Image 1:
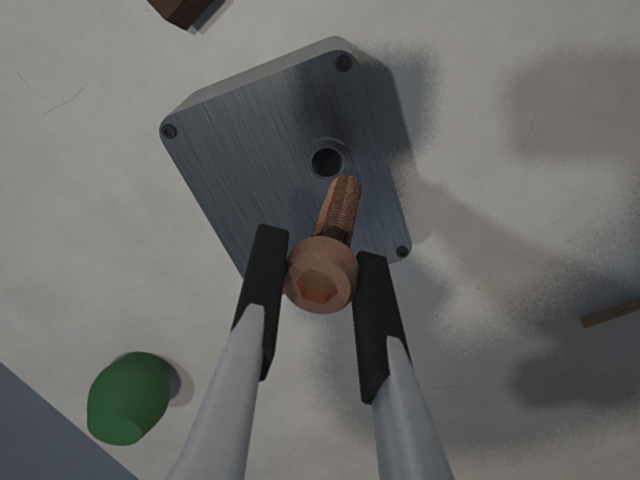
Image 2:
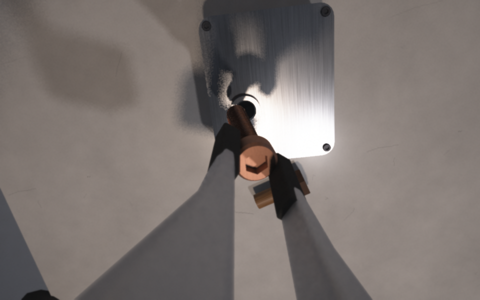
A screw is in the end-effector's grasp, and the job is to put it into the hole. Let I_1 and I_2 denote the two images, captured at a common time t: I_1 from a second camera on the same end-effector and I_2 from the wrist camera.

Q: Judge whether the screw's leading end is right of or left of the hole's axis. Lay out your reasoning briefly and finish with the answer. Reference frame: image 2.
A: Tip at (235, 113), hole at (245, 111)
Gap along the axis ≈ 20.7 mm
Pushed straight in, it lands at (236, 106)
Its miss has a component of 9.3 px left
Scale that way ≈ 1.48 px/mm
Offset = 9.3 / 1.48 = 6.3 mm
So: left
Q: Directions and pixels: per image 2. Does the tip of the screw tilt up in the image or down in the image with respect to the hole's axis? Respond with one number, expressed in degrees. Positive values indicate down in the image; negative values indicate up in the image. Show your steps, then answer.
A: Tip at (235, 113)
50 mm back along its center line: (250, 149)
If it were straight, that would be at (235, 140)
The difference has a component of 9.9 px down in the image
At about 2.08 px/mm, that's 9.9 / 2.08 = 4.8 mm
Its back end leans asin(4.8 / 50) = 6° that way, so its tip points up in the image
So: -6
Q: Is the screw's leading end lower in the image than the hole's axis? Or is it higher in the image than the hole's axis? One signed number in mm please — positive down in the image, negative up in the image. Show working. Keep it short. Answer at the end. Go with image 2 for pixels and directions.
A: Tip at (235, 113), hole at (245, 111)
Gap along the axis ≈ 20.7 mm
Pushed straight in, it lands at (236, 106)
Its miss has a component of 4.4 px up in the image
Scale that way ≈ 1.46 px/mm
Offset = 4.4 / 1.46 = 3.0 mm
So: -3.0
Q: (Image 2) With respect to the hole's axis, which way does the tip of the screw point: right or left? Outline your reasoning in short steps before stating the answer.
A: Tip at (235, 113)
50 mm back along its center line: (250, 149)
If it were straight, that would be at (235, 140)
The difference has a component of 15.9 px right
At about 2.21 px/mm, that's 15.9 / 2.21 = 7.2 mm
Its back end leans asin(7.2 / 50) = 8° that way, so its tip points left
So: left
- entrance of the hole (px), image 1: (327, 163)
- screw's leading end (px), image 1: (346, 188)
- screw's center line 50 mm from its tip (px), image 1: (325, 258)
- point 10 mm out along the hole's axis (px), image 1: (327, 173)
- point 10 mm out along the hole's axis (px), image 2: (245, 114)
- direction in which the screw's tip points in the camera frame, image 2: [-0.15, -0.44, 0.89]
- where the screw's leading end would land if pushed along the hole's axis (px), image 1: (343, 167)
